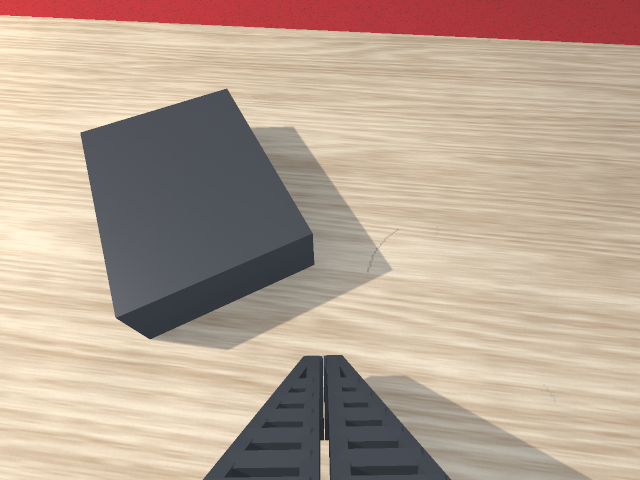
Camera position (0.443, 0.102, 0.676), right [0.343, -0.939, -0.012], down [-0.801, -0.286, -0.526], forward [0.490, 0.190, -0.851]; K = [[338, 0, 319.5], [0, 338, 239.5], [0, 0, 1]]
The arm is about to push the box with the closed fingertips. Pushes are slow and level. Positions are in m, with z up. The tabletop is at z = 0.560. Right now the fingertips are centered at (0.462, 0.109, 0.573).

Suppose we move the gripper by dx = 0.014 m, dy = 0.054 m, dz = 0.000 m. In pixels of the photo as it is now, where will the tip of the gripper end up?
(188, 268)

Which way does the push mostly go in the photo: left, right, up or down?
left

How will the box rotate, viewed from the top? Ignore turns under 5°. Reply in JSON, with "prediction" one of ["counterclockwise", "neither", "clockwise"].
{"prediction": "clockwise"}

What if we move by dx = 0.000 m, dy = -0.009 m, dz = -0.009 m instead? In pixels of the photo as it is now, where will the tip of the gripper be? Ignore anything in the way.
(349, 381)

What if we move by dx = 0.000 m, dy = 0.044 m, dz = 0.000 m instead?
(191, 315)

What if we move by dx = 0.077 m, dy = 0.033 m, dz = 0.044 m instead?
(306, 53)

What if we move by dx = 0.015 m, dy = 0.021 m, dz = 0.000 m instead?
(278, 298)

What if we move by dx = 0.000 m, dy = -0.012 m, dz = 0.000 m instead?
(363, 380)
